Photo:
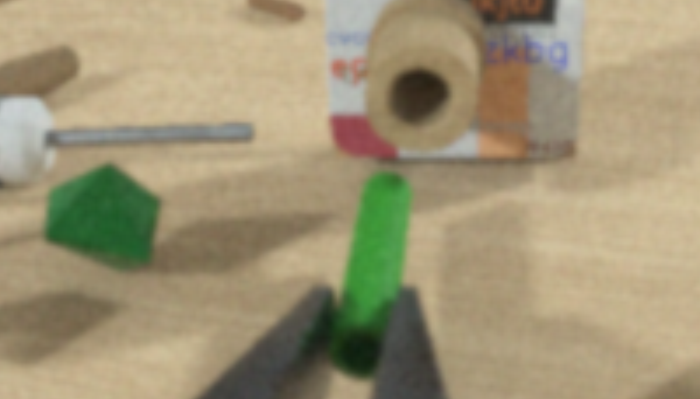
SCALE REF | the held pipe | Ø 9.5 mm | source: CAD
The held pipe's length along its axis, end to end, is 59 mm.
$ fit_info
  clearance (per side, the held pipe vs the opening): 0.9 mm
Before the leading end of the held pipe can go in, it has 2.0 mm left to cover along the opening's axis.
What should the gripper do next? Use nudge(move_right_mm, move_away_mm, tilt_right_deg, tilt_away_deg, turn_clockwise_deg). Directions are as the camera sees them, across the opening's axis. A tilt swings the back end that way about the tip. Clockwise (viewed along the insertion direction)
nudge(3.7, -18.7, 0, 0, 0)
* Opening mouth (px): (420, 99)
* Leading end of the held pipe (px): (387, 194)
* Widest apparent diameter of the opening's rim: 62 px
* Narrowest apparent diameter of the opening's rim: 58 px
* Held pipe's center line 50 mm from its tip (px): (366, 323)
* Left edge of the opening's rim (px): (390, 95)
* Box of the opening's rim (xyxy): [390, 70, 451, 128]
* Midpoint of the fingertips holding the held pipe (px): (367, 324)
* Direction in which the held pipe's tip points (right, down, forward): [0.00, -0.43, 0.90]
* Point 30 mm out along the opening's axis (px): (414, 157)
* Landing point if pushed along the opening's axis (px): (387, 190)
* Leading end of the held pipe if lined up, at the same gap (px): (420, 103)
